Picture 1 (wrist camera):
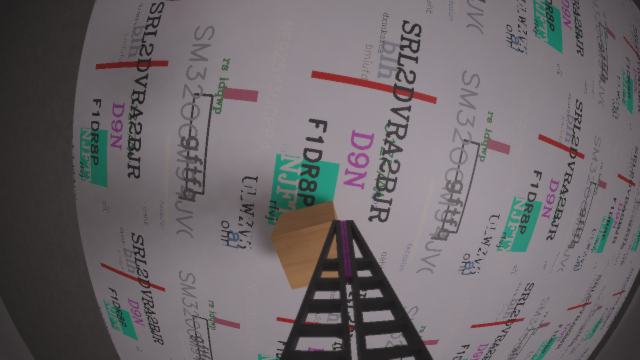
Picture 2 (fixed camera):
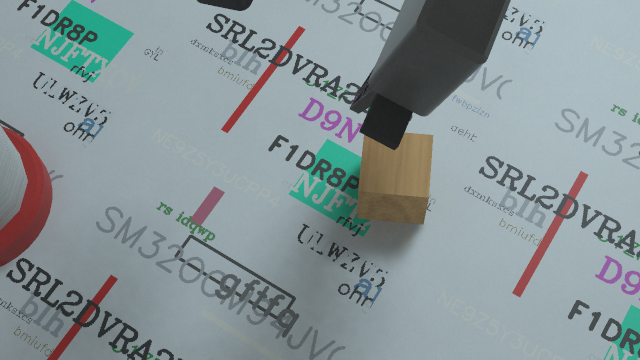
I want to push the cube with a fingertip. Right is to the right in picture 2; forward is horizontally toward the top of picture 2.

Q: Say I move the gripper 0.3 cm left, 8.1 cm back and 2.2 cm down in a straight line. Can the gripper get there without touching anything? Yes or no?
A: Yes
